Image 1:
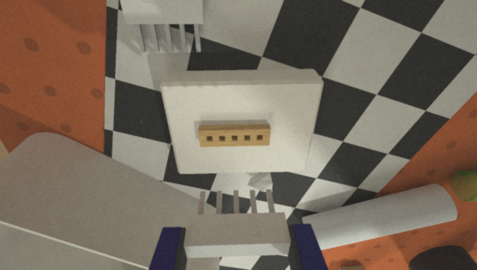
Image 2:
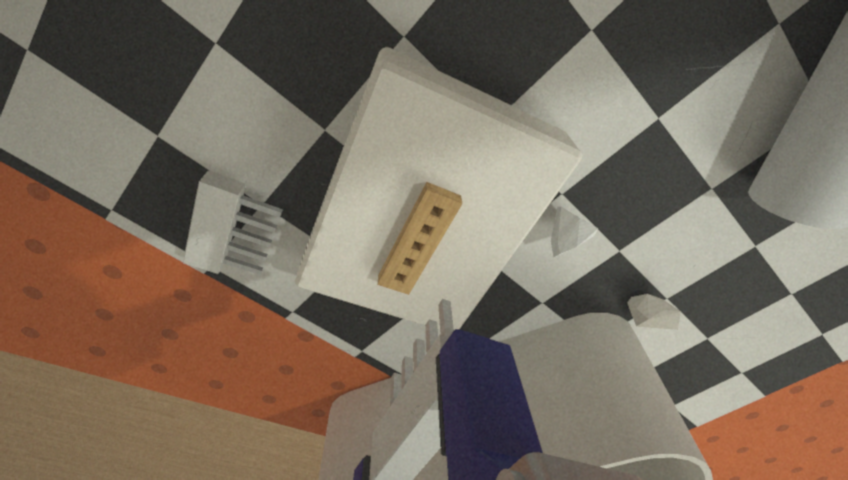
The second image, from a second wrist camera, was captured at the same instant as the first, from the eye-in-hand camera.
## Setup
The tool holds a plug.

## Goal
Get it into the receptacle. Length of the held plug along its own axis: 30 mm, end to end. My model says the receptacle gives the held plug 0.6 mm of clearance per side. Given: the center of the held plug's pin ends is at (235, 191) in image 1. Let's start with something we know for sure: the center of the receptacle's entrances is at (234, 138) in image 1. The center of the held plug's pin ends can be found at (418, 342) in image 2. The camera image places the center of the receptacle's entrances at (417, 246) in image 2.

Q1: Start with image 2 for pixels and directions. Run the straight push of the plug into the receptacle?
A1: Yes. It's lined up and straight, so guide it straight in.
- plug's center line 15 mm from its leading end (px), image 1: (236, 218)
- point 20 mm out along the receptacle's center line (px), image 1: (235, 159)
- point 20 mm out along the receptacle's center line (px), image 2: (417, 284)
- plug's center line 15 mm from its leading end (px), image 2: (419, 388)
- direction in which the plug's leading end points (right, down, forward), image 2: [-0.03, -0.58, 0.82]
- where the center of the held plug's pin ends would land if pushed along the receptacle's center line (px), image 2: (417, 246)
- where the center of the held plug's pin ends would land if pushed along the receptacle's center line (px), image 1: (234, 138)
